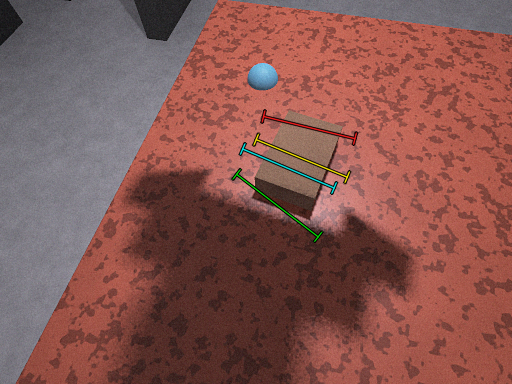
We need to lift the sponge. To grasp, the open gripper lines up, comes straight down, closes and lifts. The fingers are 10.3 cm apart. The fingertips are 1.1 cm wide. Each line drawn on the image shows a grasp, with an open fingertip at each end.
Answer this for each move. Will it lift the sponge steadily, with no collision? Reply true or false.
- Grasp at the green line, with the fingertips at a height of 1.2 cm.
false
